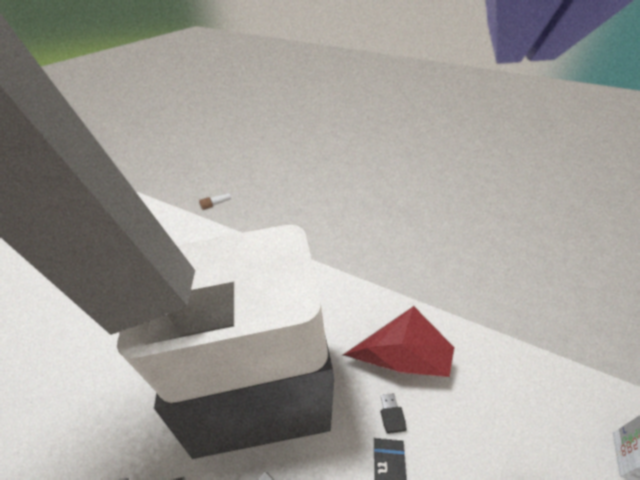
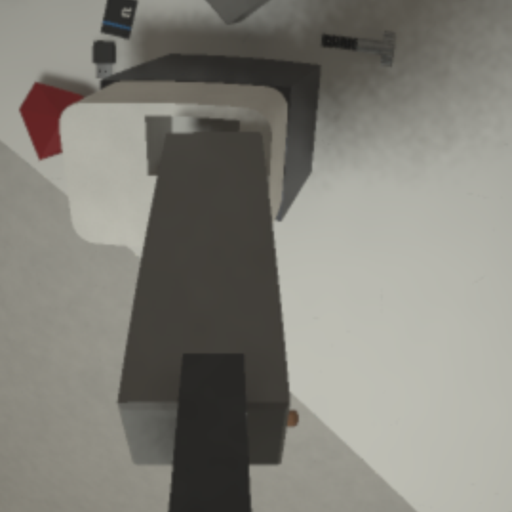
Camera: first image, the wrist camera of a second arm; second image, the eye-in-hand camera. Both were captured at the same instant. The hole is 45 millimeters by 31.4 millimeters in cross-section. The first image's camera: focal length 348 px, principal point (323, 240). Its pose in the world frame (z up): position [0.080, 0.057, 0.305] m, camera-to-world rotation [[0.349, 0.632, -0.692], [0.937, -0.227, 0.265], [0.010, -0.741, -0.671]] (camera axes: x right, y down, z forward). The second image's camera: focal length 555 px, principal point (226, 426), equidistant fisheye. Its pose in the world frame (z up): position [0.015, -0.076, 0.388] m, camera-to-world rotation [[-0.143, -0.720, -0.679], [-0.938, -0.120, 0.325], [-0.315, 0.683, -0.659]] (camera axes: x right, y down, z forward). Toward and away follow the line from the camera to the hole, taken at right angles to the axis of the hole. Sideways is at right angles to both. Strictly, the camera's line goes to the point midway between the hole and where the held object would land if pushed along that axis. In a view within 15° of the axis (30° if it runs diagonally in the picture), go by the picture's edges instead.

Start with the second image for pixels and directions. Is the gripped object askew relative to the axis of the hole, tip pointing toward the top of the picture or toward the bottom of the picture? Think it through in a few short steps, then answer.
Tip at (214, 158)
50 mm back along its center line: (212, 217)
If it were straight, that would be at (180, 199)
The difference has a component of 17.8 px toward the bottom of the picture
At about 2.42 px/mm, that's 17.8 / 2.42 = 7.4 mm
Its rear end leans asin(7.4 / 50) = 9° that way, so its tip points toward the top of the picture
Answer: up
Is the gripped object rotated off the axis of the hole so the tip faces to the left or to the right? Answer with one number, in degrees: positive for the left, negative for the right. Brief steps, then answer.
Tip at (214, 158)
50 mm back along its center line: (212, 217)
If it were straight, that would be at (180, 199)
The difference has a component of 29.4 px to the right
At about 2.61 px/mm, that's 29.4 / 2.61 = 11.3 mm
Its rear end leans asin(11.3 / 50) = 13° that way, so its tip points to the left
Answer: 13
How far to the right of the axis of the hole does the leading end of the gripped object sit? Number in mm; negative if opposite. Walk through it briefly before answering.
Tip at (214, 158), hole at (191, 148)
Gap along the axis ≈ 12.5 mm
Pushed straight in, it lands at (220, 149)
Its miss has a component of 29.5 px to the right
Scale that way ≈ 2.09 px/mm
Offset = 29.5 / 2.09 = 14.1 mm
Answer: 14.1
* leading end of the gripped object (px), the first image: (156, 302)
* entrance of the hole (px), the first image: (192, 310)
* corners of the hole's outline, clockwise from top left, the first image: (155, 296), (234, 281), (234, 326), (144, 345)
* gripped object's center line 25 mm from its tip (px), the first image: (124, 267)
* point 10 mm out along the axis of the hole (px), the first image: (186, 299)
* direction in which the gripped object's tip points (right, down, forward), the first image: [0.33, 0.75, 0.57]
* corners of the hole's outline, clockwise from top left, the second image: (144, 115), (239, 120), (237, 182), (147, 175)
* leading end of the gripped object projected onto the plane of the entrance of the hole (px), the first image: (166, 316)
